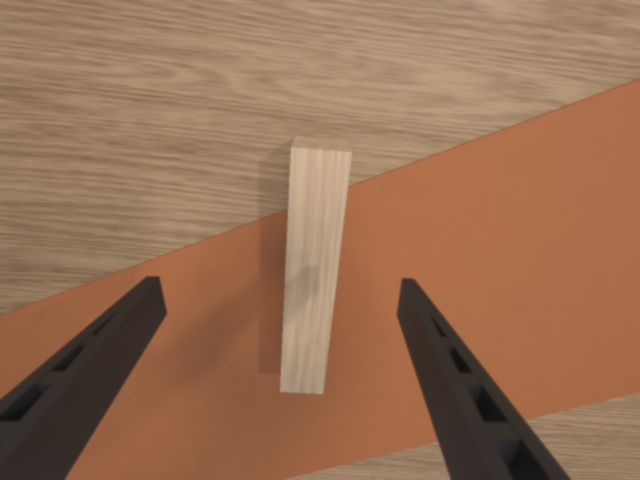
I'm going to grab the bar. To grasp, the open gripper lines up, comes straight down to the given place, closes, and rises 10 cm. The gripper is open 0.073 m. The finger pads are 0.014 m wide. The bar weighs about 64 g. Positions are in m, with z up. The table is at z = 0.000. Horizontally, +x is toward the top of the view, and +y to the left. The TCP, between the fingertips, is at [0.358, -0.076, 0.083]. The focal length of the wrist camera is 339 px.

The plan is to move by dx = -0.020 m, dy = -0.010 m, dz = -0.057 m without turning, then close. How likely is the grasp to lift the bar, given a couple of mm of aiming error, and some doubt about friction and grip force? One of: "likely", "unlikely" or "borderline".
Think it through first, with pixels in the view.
Open fingertips: [240, 263] and [390, 265]
Their height above the table: 0.026 m
Way in: clear.
The fingers overlap it by 0.005 m from their tips.
Width at the pads: 0.025 m
Once gripped, the pads press on it head-on.
Weight: about 64 g
Center of mass: [310, 276], 0.013 m horizontally from the middle of where it's gripped
The pads can hold that.
Answer: likely

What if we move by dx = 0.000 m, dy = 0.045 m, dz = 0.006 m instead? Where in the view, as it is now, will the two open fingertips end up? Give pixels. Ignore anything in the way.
[2, 307] and [252, 309]

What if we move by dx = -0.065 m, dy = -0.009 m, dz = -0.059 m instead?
[247, 332] and [379, 332]

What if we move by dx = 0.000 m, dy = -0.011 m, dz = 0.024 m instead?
[170, 350] and [465, 351]
